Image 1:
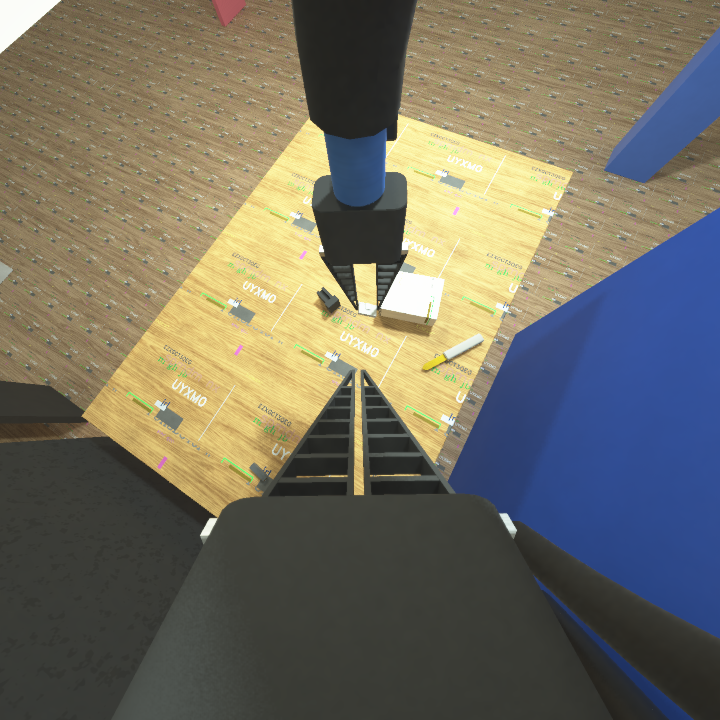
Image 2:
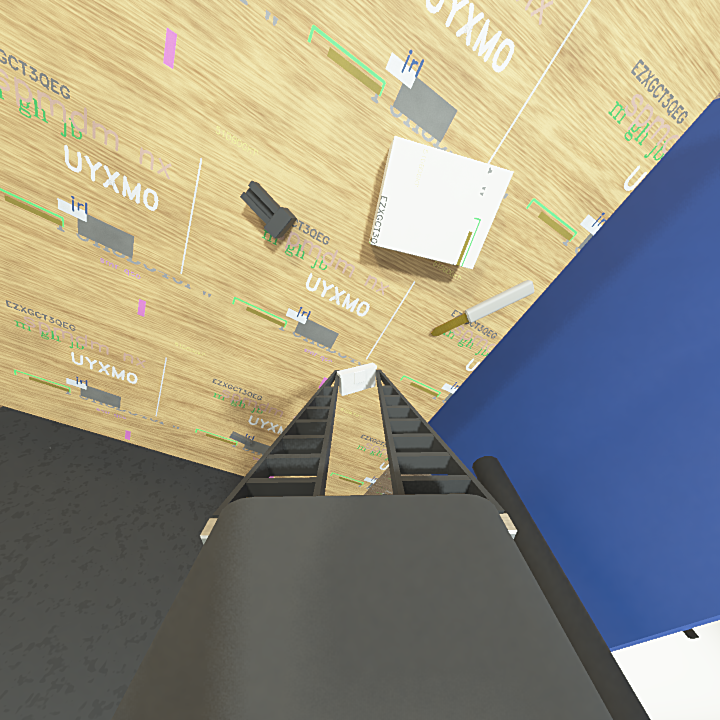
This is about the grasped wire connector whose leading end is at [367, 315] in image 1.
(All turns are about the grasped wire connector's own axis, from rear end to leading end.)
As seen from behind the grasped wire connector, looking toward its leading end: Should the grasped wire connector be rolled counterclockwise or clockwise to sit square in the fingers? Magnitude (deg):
clockwise, 26 deg
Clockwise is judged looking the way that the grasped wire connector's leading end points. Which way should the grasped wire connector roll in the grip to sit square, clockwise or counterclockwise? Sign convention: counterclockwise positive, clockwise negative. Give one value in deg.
-26
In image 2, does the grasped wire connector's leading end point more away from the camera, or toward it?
away
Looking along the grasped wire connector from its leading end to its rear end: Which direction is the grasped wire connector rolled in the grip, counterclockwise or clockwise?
clockwise
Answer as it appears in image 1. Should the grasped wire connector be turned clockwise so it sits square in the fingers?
no
